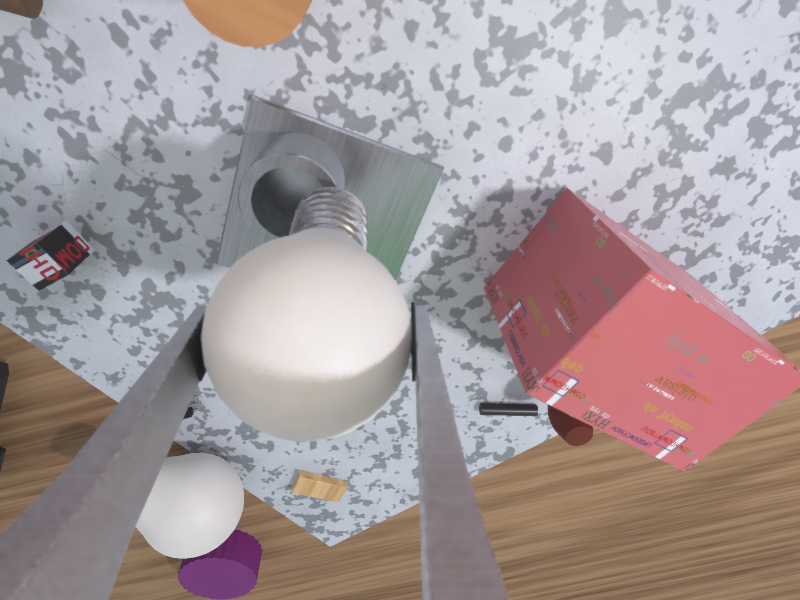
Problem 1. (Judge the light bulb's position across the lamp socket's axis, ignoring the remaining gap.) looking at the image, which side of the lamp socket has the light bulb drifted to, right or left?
right
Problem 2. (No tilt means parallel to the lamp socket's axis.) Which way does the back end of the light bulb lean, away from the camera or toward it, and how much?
Away from the camera, 10 degrees.
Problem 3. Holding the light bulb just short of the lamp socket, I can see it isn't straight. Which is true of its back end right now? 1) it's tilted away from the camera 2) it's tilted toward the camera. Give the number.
1
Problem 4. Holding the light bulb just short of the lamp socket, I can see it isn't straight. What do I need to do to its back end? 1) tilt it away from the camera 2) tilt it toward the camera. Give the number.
2
